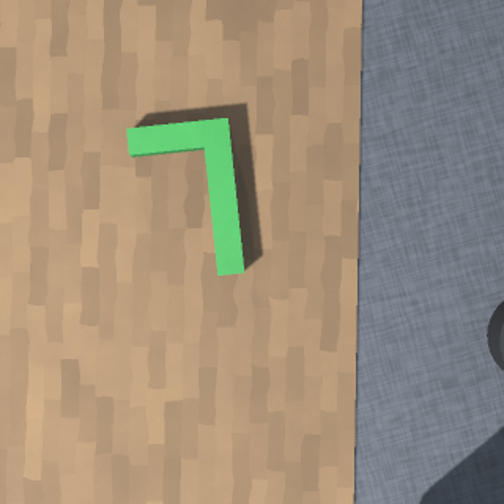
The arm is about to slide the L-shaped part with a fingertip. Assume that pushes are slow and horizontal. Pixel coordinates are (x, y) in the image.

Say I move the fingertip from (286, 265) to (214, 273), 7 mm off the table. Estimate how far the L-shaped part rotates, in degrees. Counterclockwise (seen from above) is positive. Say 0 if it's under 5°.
-22
